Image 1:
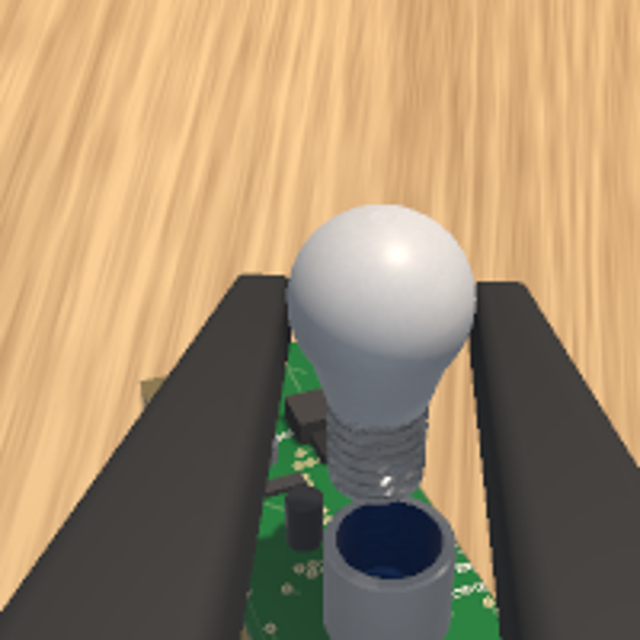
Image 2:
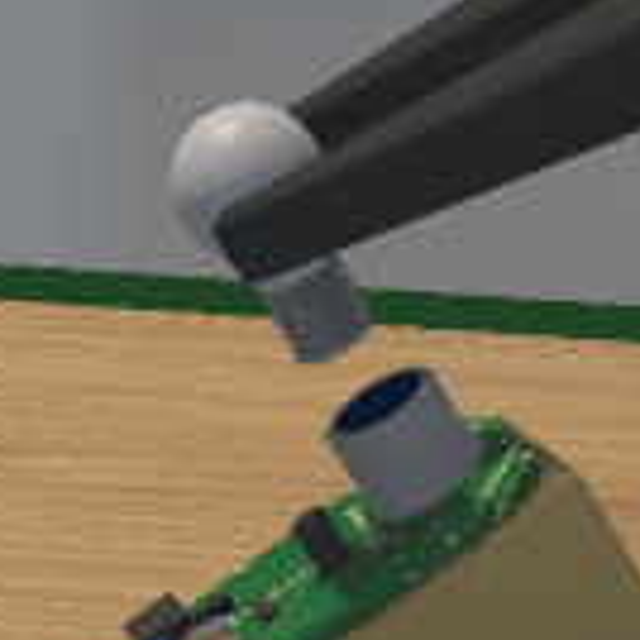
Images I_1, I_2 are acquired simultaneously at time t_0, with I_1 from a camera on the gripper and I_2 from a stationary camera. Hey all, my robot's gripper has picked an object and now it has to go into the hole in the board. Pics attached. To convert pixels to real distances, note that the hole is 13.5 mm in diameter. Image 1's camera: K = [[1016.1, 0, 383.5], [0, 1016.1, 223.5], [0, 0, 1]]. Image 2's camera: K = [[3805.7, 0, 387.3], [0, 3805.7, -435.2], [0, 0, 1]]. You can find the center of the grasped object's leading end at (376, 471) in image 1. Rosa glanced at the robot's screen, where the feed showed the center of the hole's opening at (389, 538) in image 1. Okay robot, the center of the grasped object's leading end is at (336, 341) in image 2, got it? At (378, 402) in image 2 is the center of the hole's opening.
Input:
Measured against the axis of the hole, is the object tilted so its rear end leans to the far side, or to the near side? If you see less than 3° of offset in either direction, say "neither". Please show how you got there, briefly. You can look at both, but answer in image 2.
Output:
If it were straight, the object would be seen about 72° from end-on
It's seen about 71° from end-on
Its rear end leans 72 - 71 = 1° to the near side, so its leading end points to the far side
=> neither

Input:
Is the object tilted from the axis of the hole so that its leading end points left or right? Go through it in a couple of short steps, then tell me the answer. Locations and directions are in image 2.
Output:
Leading end at (336, 341)
30 mm back along its center line: (230, 149)
If it were straight, that would be at (221, 153)
The difference has a component of 9.9 px right
At about 7.69 px/mm, that's 9.9 / 7.69 = 1.3 mm
Its rear end leans asin(1.3 / 30) = 2° that way, so its leading end points left
=> Left

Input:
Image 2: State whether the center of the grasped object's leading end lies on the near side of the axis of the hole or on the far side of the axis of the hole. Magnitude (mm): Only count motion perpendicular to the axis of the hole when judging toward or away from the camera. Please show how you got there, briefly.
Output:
Image 2: leading end at (336, 341), hole at (378, 402)
Image 1: leading end at (376, 471), hole at (389, 538)
Let g be the gap along the axis, d the offset away from image 2's camera, and s the offset to the right in image 2
s ≈ -0.5 mm
In image 2 it looks 9.5 mm out along the axis: 0.94 g + 0.33 d = 9.5
In image 1 it looks -1.9 mm across the axis (right is positive): 0.95 d + 0.32 s = -1.9
Solving: g = 10.7 mm, d = -1.8 mm
=> Near side, 1.8 mm
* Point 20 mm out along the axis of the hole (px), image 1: (394, 409)
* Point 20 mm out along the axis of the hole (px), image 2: (302, 278)
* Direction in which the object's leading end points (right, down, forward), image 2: [0.46, 0.87, 0.16]
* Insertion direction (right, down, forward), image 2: [0.50, 0.85, 0.15]
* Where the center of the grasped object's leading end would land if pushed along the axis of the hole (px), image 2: (377, 408)
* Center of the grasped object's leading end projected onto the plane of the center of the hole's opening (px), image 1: (374, 538)
